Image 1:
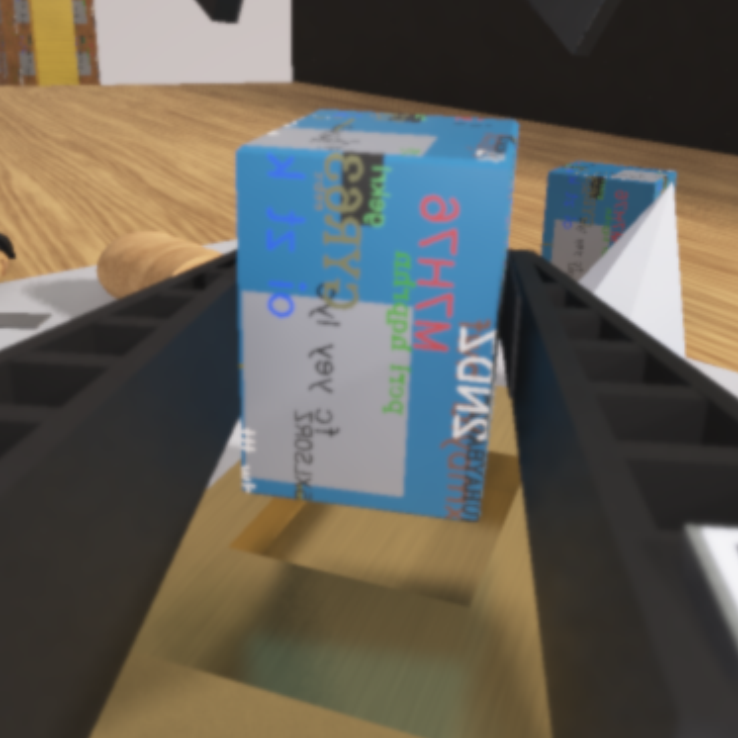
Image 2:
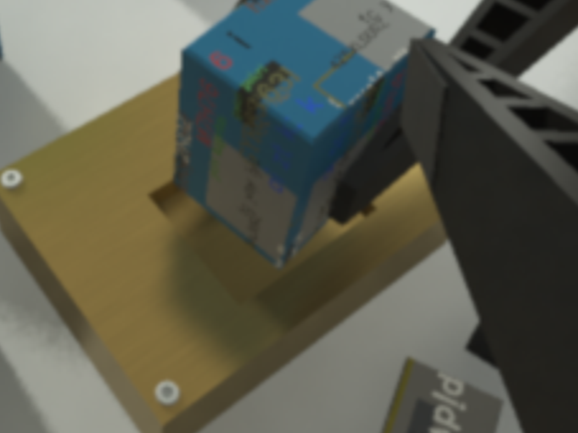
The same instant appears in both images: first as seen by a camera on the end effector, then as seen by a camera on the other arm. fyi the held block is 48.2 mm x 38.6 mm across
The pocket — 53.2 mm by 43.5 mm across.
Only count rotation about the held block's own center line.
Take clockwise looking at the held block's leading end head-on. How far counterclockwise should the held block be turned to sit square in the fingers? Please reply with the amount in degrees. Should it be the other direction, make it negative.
-5
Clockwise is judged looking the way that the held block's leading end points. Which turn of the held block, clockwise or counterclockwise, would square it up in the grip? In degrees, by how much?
5° counterclockwise
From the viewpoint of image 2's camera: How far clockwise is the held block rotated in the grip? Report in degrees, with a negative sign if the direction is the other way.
5
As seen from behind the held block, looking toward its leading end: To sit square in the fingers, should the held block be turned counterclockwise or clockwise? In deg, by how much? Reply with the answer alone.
5° counterclockwise
